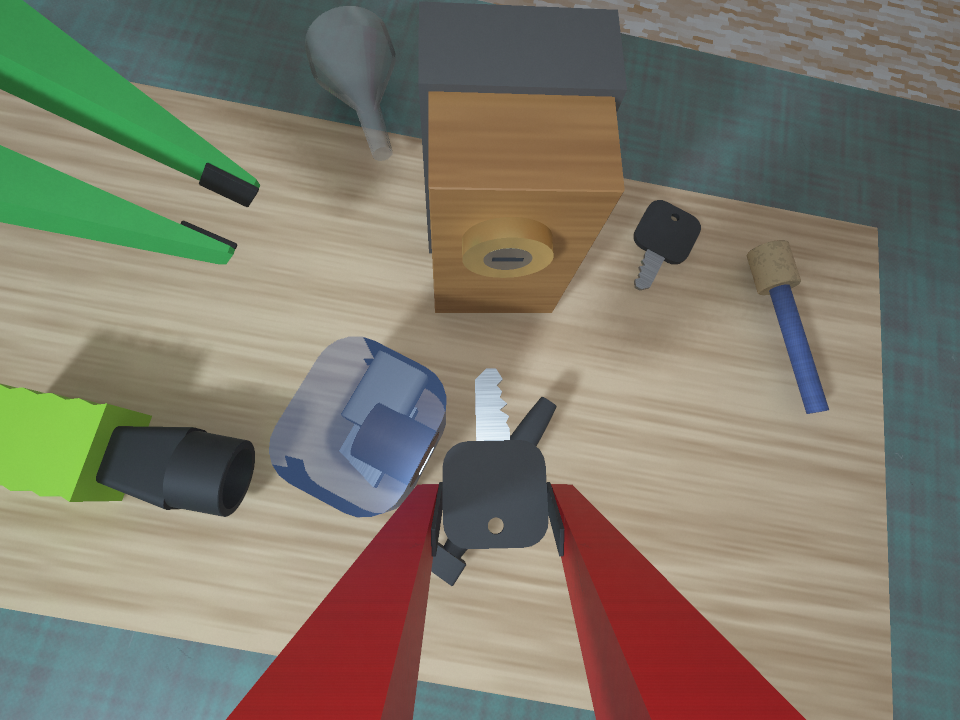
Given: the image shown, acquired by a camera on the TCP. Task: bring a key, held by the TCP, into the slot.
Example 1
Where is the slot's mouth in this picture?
(507, 259)
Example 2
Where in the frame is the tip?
(490, 369)
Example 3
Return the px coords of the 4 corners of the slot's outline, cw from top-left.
(492, 257), (524, 257), (522, 261), (491, 261)
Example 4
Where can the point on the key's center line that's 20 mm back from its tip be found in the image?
(493, 444)
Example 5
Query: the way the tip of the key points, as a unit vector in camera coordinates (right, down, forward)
[-0.02, -0.97, 0.25]
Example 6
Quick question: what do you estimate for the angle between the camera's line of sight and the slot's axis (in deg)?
64.6
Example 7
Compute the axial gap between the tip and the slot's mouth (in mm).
35.3
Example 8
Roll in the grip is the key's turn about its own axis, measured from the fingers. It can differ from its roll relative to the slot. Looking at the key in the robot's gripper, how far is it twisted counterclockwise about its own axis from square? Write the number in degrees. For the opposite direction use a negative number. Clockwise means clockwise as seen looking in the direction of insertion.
0.0
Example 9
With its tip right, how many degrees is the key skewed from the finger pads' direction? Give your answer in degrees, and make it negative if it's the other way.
-1.4
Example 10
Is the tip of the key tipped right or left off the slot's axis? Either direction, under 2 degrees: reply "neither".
neither
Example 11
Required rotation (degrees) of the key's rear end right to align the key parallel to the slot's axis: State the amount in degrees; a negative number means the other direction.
0.0
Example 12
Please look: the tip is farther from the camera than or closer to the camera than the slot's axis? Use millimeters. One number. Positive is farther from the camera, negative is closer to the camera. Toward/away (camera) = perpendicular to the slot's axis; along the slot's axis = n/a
-7.1
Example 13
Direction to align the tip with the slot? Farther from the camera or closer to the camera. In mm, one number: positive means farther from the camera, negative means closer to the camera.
7.1
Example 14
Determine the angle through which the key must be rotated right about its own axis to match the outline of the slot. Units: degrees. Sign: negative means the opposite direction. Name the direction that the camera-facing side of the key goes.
3.9
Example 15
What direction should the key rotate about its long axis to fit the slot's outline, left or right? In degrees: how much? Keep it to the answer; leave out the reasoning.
3.9 degrees right
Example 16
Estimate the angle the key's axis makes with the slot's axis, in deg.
0.0
